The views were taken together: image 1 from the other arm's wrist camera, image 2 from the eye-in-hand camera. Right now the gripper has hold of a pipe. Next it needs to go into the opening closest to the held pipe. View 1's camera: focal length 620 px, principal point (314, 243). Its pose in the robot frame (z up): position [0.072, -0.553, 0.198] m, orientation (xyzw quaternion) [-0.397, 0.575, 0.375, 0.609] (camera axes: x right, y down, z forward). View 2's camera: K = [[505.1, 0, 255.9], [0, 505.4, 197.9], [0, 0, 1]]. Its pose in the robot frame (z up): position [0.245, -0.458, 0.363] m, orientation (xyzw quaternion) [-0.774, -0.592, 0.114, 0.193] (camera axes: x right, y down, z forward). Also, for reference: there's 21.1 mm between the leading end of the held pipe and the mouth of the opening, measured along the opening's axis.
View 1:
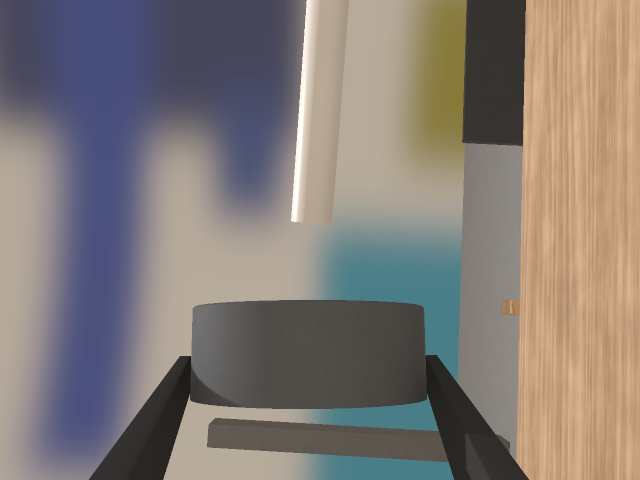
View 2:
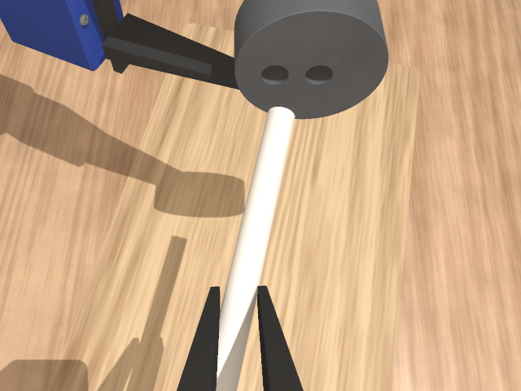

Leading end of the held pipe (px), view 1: (311, 222)
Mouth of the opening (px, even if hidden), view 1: (315, 304)
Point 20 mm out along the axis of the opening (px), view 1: (315, 225)
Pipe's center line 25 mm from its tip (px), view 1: (318, 124)
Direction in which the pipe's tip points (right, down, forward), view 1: [-0.07, 0.99, 0.07]
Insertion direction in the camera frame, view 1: [0.00, 0.99, -0.16]
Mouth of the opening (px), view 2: (274, 75)
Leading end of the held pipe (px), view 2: (281, 115)
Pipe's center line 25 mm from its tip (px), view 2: (268, 171)
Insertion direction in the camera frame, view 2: [-0.03, -0.87, 0.49]
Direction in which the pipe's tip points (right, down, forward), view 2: [0.21, -0.89, 0.41]
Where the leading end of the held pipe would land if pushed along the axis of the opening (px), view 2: (278, 73)
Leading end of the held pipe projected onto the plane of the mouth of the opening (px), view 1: (311, 304)
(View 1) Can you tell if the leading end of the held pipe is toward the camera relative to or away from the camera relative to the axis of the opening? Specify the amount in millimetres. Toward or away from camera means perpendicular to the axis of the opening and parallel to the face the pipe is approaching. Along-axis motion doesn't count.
1.5 mm away
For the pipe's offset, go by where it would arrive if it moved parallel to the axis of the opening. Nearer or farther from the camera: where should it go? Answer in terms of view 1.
nearer
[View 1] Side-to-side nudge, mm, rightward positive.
0.9 mm
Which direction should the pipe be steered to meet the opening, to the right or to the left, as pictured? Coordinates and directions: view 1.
It should be steered to the right.
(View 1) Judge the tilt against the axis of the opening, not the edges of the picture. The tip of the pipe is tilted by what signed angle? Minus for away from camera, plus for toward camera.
-13°
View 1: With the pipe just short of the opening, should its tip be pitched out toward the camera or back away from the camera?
Out toward the camera
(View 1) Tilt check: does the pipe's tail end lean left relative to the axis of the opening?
No
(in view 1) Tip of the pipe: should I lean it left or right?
Right.
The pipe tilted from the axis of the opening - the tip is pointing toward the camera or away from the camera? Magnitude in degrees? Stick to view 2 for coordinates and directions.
3° toward
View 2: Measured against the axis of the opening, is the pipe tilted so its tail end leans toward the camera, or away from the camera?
Away
